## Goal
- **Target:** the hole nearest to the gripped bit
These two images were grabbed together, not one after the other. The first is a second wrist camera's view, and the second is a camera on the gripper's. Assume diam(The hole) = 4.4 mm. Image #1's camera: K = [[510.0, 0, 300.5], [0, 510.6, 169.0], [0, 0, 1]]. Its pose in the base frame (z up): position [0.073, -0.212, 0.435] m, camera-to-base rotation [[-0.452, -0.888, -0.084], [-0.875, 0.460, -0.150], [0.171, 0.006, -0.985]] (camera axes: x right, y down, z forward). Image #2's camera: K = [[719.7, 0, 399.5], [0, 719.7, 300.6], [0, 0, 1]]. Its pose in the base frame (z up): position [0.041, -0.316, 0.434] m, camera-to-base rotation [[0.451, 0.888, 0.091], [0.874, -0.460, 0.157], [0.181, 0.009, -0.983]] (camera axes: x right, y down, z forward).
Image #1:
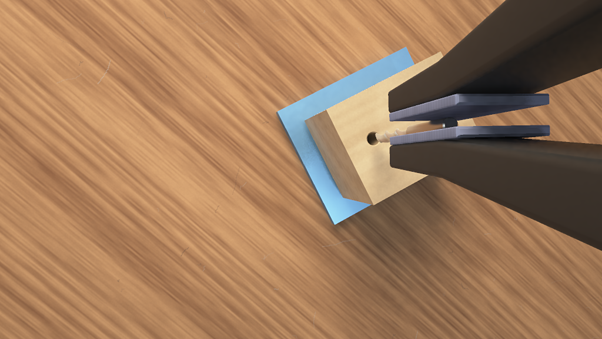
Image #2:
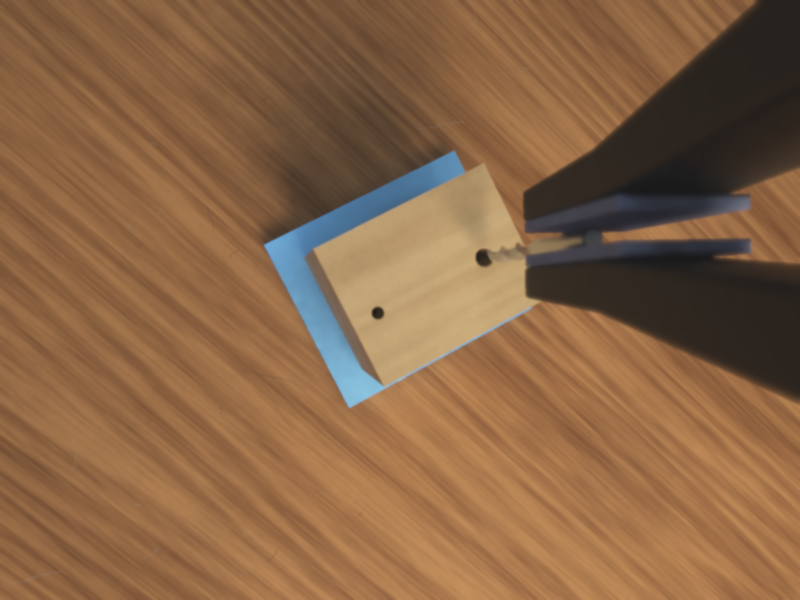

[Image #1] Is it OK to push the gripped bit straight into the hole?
Yes. It's lined up and straight, so guide it straight in.

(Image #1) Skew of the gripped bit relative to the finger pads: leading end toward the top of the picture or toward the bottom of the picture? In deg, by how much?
0°
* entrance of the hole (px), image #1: [373, 138]
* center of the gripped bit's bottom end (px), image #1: [379, 138]
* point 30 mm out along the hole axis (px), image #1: [405, 133]
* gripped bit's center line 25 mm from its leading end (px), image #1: [406, 133]
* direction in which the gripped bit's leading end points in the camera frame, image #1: [-0.17, 0.00, 0.99]
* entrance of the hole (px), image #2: [484, 257]
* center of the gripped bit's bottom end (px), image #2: [492, 255]
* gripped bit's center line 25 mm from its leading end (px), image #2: [531, 249]
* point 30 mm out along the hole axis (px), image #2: [528, 249]
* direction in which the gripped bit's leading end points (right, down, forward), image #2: [-0.19, -0.01, 0.98]
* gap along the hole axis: 6 mm
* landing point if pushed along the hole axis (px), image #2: [484, 257]
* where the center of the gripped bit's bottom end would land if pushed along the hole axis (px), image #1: [373, 138]
